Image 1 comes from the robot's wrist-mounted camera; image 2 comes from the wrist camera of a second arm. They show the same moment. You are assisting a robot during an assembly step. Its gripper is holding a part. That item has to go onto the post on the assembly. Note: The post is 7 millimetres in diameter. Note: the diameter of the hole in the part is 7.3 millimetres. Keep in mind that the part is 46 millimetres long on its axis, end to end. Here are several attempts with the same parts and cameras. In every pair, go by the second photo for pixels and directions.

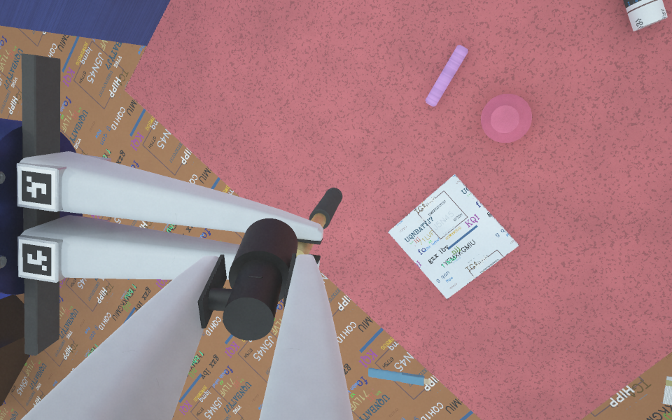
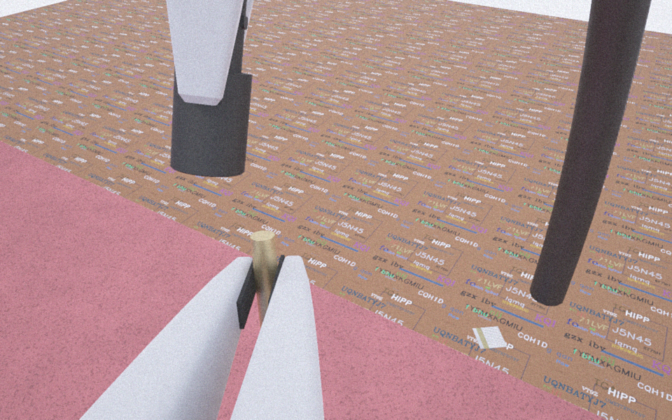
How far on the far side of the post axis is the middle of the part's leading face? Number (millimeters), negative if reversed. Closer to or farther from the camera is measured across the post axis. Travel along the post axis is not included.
-3
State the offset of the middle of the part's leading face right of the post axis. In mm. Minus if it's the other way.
-12
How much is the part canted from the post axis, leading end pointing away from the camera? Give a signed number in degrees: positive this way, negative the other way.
-4
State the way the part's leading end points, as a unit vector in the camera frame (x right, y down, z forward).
[-0.13, 0.96, 0.27]
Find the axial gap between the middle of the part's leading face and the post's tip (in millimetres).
22 mm

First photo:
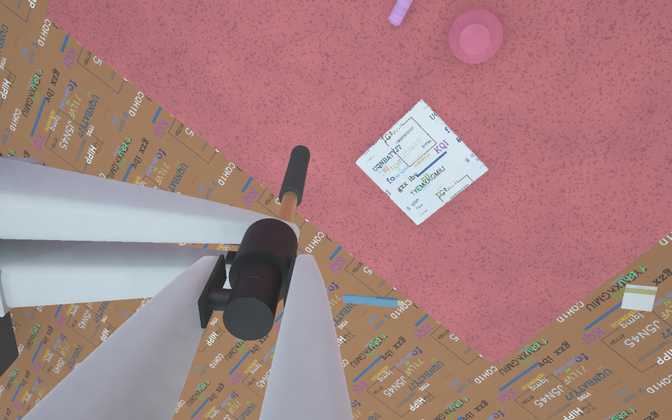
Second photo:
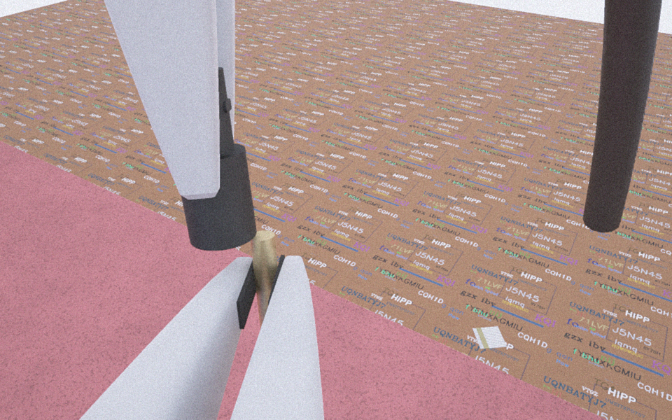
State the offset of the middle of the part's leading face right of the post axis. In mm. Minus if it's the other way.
-11
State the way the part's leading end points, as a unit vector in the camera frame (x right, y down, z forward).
[0.07, 0.92, 0.37]
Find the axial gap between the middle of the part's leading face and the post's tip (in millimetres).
0 mm

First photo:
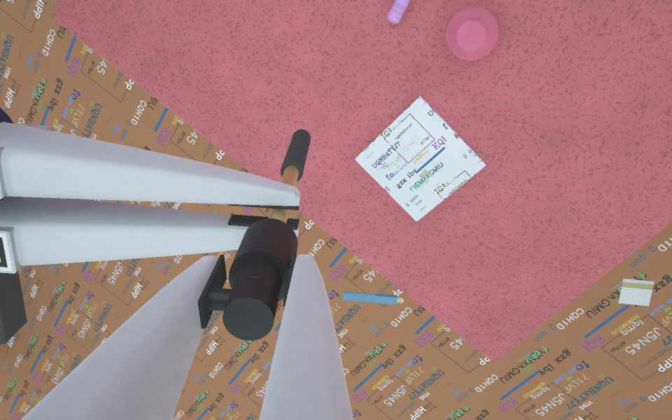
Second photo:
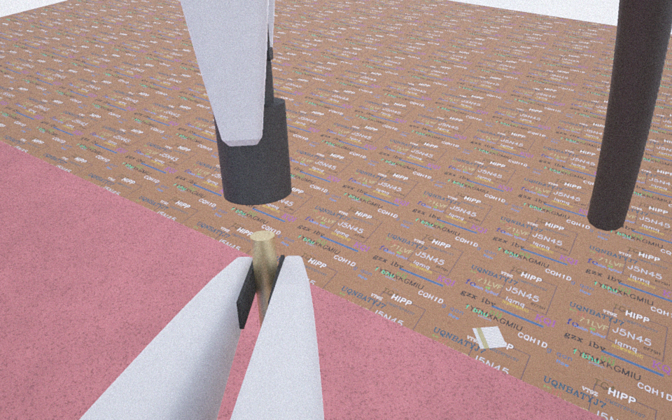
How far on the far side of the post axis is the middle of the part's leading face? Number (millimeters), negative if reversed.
0
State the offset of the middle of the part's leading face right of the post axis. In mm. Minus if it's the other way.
0
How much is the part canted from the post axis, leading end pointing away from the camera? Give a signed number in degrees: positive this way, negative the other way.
0
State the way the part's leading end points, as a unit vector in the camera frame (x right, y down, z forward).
[0.04, 0.93, 0.37]
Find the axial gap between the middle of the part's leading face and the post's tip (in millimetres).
13 mm
